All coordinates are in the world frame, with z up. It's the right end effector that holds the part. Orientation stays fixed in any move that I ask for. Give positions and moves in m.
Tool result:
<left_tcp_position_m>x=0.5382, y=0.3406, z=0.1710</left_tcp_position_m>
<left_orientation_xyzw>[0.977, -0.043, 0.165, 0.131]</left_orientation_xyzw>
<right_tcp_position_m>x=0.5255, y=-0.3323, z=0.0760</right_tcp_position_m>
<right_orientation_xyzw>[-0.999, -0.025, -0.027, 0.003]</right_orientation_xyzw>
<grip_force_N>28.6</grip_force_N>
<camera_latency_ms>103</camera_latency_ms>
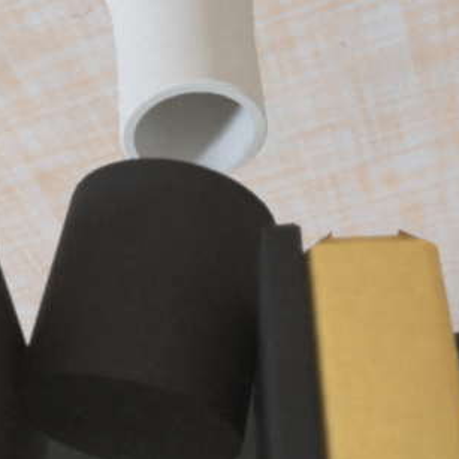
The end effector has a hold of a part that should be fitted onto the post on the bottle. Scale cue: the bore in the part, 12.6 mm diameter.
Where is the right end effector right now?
x=0.5255, y=-0.3323, z=0.0760

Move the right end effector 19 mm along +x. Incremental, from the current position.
x=0.0190, y=0.0000, z=0.0000
